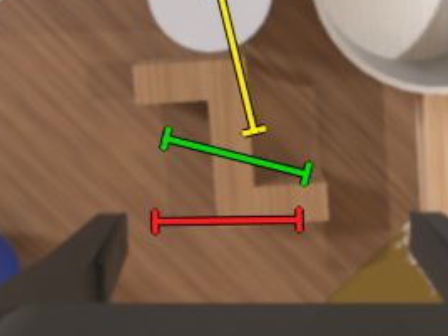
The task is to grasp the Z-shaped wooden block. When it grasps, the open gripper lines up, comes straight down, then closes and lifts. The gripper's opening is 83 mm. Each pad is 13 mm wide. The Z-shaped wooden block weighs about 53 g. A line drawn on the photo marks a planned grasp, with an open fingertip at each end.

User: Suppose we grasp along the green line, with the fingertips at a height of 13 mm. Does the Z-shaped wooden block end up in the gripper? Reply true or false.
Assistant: false
